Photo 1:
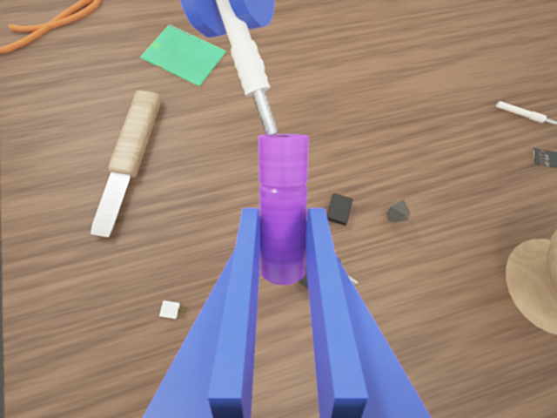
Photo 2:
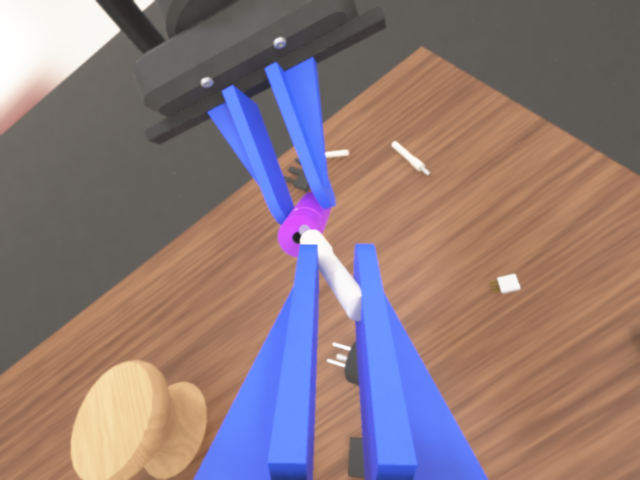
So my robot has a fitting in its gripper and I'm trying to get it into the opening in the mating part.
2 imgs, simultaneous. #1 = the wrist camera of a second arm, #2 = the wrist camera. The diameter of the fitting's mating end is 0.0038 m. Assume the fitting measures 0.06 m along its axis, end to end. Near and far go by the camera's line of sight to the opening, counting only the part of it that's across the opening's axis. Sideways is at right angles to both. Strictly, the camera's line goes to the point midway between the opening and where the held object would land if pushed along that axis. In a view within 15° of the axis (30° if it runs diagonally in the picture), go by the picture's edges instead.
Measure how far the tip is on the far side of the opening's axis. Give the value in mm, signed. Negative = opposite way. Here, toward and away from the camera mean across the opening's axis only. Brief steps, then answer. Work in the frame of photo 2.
Photo 2: tip at [304, 229], opening at [298, 237]
Photo 1: tip at [272, 134], opening at [283, 136]
Let g be the gap along the axis, d the offset away from photo 2's camera, and s the offset to the right in photo 2
s ≈ 0.4 mm
In photo 2 it looks -3.4 mm out along the axis: 0.36 g + 0.93 d = -3.4
In photo 1 it looks 0.5 mm out along the axis: 1.0 g + 0.06 d + 0.07 s = 0.5
Solving: g = 0.7 mm, d = -3.9 mm
So: -3.9
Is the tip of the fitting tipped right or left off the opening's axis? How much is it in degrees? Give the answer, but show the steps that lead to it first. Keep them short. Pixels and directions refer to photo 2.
Tip at [304, 229]
50 mm back along its center line: [346, 289]
If it were straight, that would be at [270, 293]
The difference has a component of 64.8 px right
At about 4.25 px/mm, that's 64.8 / 4.25 = 15.2 mm
Its rear end leans asin(15.2 / 50) = 18° that way, so its tip points left
So: Left, 18°
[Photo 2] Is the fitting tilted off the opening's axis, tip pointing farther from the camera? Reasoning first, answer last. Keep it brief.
Tip at [304, 229]
50 mm back along its center line: [346, 289]
If it were straight, that would be at [270, 293]
The difference has a component of 32.5 px closer to the camera
At about 3.82 px/mm, that's 32.5 / 3.82 = 8.5 mm
Its rear end leans asin(8.5 / 50) = 10° that way, so its tip points farther from the camera
So: Yes
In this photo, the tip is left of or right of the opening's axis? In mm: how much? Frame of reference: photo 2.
Right, 0.4 mm
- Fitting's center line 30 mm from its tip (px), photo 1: [237, 30]
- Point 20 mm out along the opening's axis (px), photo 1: [283, 64]
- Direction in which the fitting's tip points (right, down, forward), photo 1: [0.32, 0.94, 0.15]
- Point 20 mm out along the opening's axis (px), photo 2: [287, 258]
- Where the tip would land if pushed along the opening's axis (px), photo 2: [304, 229]
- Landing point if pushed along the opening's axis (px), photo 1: [272, 136]
